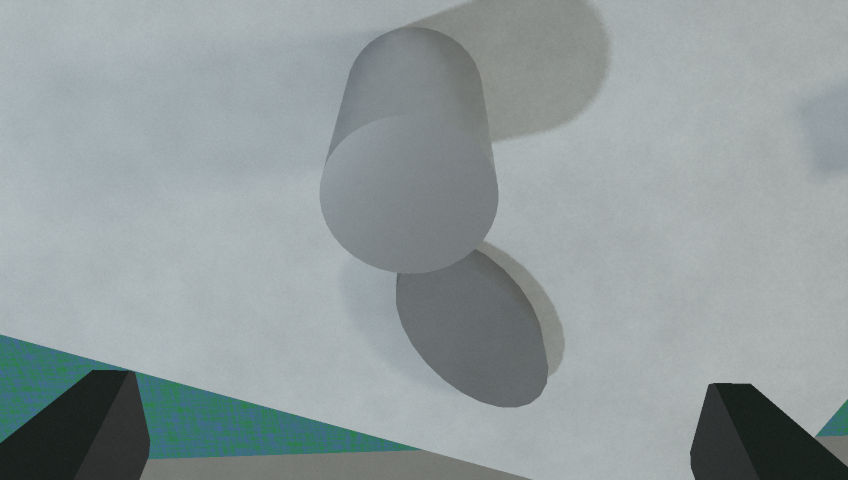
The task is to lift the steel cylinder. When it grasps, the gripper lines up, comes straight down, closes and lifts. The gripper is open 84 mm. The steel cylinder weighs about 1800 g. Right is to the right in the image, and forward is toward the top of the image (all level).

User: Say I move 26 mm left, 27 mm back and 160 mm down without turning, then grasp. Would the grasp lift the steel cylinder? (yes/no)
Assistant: no

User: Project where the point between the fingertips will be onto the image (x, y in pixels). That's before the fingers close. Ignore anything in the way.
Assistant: (350, 141)

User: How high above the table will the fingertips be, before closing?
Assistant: 61 mm

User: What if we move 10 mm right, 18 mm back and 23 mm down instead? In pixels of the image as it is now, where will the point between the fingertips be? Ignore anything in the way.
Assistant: (478, 400)

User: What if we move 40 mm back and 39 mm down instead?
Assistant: (423, 421)

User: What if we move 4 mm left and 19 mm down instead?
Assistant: (396, 334)

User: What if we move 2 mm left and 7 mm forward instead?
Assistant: (408, 379)

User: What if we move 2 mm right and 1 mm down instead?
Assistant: (435, 408)

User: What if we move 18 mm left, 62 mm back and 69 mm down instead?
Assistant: (356, 400)
